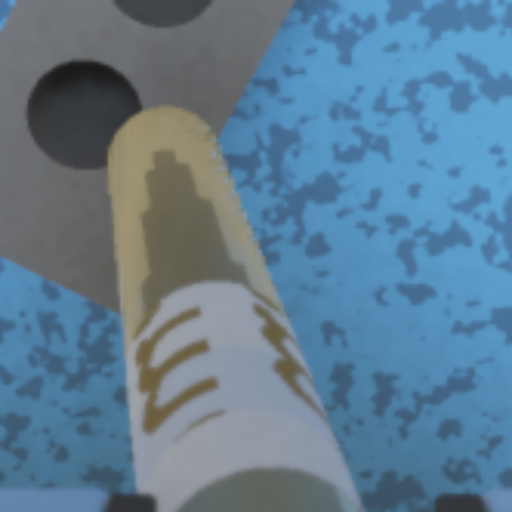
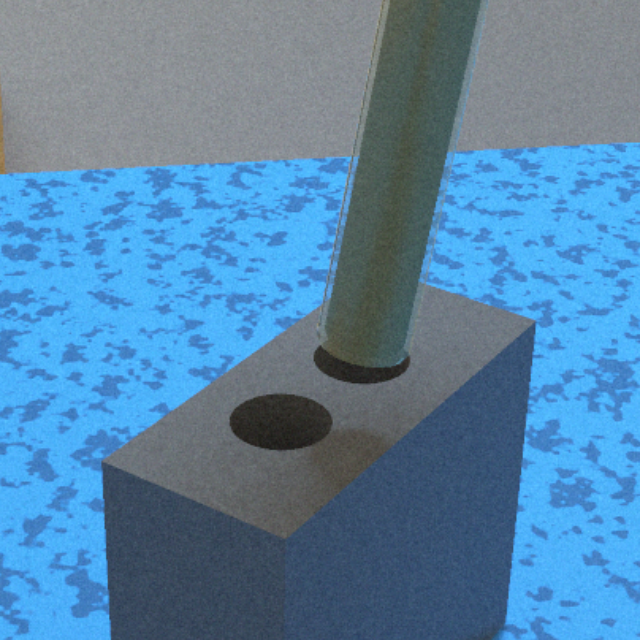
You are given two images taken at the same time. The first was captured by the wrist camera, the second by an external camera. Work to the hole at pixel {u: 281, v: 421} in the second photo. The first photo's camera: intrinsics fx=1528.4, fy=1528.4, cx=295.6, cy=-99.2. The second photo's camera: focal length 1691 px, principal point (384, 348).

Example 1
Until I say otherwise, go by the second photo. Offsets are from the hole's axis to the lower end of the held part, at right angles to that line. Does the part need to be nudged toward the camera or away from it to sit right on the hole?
Away from it
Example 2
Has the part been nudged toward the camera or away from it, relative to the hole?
Toward it
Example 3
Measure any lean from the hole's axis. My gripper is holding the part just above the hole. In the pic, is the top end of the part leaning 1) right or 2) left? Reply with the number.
1
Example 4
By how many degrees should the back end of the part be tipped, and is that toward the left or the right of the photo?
9°, toward the left.
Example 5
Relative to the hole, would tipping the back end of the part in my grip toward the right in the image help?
No
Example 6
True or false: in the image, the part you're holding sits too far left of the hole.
False
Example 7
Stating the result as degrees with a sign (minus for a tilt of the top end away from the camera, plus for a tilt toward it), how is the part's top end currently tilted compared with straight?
-6°
